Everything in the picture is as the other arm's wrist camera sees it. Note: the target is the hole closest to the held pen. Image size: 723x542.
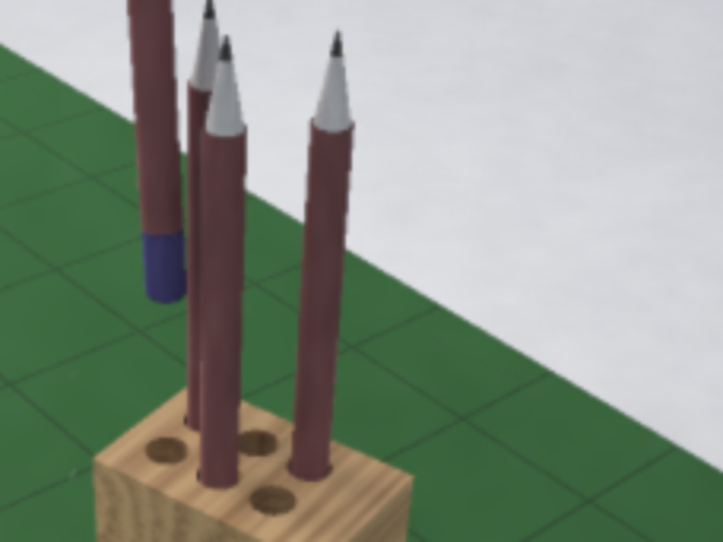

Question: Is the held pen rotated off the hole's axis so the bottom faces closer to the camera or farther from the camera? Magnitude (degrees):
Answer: Closer, 10°

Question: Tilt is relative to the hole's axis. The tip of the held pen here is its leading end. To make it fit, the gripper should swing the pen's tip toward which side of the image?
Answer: Left

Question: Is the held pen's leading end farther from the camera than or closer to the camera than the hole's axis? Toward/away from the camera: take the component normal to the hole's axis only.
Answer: Closer

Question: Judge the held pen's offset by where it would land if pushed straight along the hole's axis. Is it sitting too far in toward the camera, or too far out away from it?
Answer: Too far in toward the camera

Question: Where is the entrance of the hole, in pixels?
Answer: (167, 450)

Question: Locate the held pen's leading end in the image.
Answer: (166, 297)

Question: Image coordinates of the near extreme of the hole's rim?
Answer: (167, 464)

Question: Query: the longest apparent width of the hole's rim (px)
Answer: 45 px

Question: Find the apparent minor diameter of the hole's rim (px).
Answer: 28 px

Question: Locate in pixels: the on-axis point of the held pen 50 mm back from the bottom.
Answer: (150, 15)

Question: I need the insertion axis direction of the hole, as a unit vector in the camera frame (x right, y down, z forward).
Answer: [-0.04, 0.80, 0.60]

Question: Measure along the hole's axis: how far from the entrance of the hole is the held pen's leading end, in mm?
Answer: 38.9 mm

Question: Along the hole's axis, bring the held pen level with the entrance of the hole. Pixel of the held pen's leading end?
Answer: (168, 466)

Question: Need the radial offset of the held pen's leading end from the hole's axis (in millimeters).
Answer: 5.1 mm
